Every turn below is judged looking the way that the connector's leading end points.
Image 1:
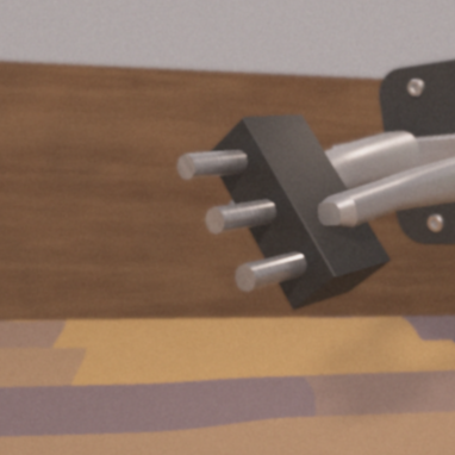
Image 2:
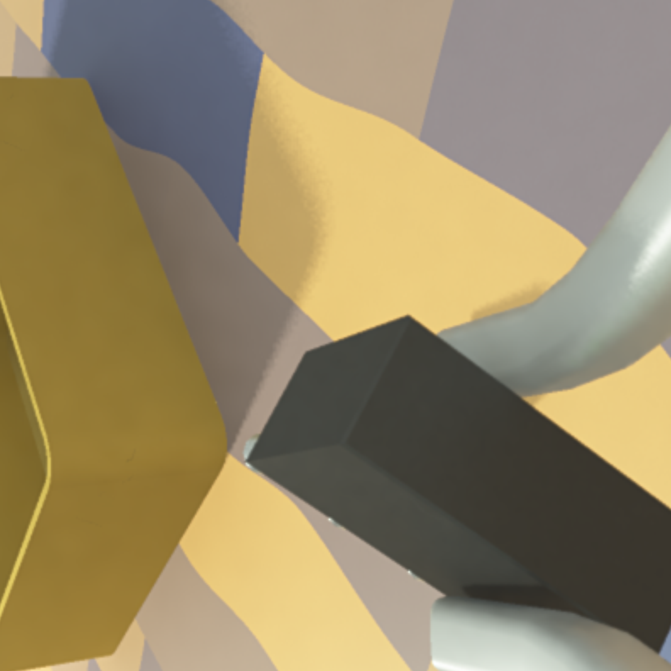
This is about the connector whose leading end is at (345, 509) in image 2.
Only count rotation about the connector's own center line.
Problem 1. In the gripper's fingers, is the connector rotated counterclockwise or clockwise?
clockwise

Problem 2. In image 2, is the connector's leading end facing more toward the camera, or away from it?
away

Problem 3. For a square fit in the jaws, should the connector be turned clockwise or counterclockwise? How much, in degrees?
counterclockwise, 32 degrees
